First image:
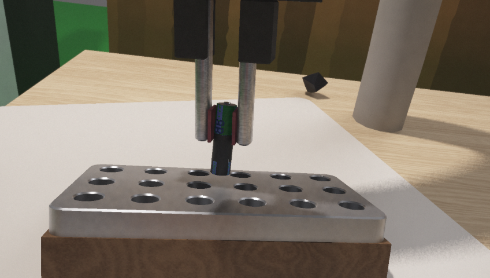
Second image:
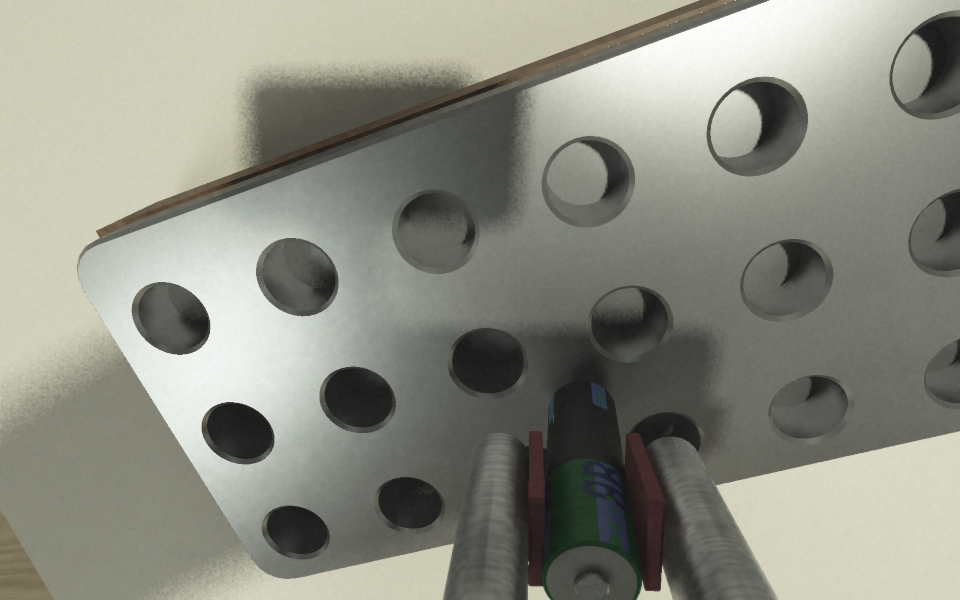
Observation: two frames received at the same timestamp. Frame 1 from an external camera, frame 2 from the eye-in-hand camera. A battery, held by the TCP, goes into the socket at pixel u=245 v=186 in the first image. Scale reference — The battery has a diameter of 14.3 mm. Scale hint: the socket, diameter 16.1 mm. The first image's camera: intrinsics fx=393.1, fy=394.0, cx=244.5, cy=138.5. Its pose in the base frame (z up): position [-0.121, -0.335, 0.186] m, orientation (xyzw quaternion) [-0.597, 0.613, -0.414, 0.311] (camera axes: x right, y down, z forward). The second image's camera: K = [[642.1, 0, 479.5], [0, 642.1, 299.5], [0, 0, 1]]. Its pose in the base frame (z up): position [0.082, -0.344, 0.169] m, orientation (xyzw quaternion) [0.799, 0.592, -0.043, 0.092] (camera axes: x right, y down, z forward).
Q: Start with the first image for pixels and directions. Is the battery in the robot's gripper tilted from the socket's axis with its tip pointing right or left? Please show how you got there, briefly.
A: Tip at [220, 172]
50 mm back along its center line: [227, 104]
If it were straight, that would be at [225, 103]
The difference has a component of 2.2 px right
At about 1.44 px/mm, that's 2.2 / 1.44 = 1.5 mm
Its tail end leans asin(1.5 / 50) = 2° that way, so its tip points left
So: left
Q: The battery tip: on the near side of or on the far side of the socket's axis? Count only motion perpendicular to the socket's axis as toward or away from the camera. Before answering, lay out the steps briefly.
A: The first image: tip at [220, 172], socket at [245, 186]
The second image: tip at [581, 409], socket at [487, 364]
Let g be the gap along the axis, d the offset away from the first image's camera, and s the offset to the right in the first image
s ≈ -18.6 mm
In the first image it looks 8.4 mm out along the axis: 0.96 g + 0.28 d + 0.01 s = 8.4
In the second image it looks 6.9 mm out along the axis: 0.49 g + 0.82 d + 0.29 s = 6.9
Solving: g = 5.5 mm, d = 11.7 mm
So: far side
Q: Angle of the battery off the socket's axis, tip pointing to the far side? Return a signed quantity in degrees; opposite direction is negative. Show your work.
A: If it were straight, the battery would be seen about 76° from end-on
It's seen about 72° from end-on
Its tail end leans 76 - 72 = 4° to the near side, so its tip points to the far side
So: 4
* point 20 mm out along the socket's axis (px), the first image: [247, 158]
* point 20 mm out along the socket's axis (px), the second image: [481, 414]
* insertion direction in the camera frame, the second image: [0.07, -0.39, 0.92]
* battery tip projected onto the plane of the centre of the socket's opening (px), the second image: [580, 396]
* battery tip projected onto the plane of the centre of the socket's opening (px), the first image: [219, 180]
